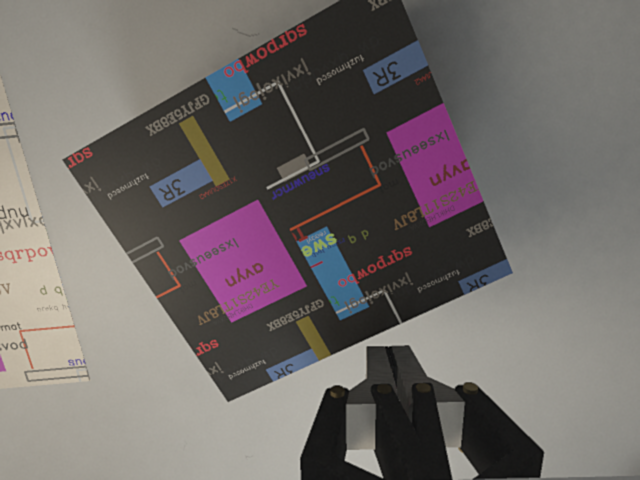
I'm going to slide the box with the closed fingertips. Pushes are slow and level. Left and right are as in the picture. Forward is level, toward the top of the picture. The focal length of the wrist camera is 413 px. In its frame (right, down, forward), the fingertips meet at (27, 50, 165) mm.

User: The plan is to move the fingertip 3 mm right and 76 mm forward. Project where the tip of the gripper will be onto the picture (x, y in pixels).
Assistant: (405, 172)

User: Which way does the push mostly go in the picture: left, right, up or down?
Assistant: up

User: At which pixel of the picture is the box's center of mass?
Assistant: (300, 200)

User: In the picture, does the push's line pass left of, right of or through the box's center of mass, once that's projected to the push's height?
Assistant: Right of it

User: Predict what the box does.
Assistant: It slides, and turns counterclockwise by about 35° (seen from above).

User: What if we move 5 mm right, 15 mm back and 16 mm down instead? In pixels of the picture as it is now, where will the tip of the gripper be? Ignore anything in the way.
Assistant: (392, 373)
